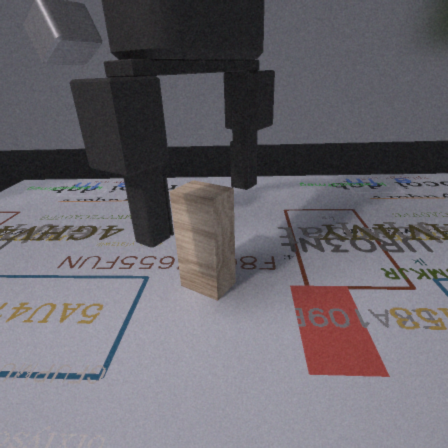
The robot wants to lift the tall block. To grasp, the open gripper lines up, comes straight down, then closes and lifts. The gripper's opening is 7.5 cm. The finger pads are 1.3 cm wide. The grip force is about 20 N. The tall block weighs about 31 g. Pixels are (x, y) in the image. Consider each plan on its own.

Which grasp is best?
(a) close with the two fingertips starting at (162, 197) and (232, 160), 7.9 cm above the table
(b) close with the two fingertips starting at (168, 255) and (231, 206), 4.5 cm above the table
(b)

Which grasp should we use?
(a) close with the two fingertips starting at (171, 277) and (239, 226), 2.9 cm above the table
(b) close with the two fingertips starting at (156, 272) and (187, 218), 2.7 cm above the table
(a)

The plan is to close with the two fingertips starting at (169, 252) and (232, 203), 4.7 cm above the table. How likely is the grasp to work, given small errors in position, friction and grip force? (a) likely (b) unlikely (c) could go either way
a

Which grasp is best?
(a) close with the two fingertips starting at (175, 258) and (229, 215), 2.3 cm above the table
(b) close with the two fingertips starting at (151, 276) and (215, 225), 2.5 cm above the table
(b)

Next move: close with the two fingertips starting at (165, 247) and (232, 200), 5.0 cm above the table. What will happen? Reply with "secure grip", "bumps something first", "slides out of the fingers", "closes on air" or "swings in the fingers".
secure grip

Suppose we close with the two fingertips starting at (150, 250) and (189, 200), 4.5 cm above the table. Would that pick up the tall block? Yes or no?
No

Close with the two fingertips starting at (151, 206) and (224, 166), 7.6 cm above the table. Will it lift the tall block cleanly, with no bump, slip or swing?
No

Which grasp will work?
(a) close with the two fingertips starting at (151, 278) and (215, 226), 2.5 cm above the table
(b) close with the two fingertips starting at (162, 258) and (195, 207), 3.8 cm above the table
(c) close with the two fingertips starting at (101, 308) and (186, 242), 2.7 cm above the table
(a)
